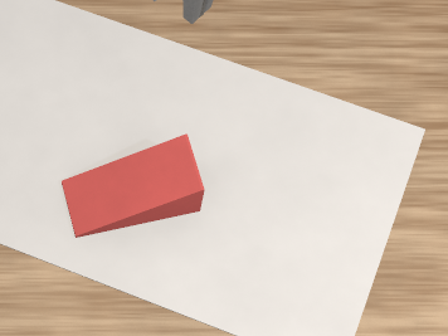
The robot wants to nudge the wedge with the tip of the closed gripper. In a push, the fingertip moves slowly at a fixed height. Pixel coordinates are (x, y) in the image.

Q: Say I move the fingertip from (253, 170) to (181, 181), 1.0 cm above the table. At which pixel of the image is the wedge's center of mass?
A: (148, 185)

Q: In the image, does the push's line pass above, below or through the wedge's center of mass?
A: Through it

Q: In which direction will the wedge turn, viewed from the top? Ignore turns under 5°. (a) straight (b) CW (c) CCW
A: a
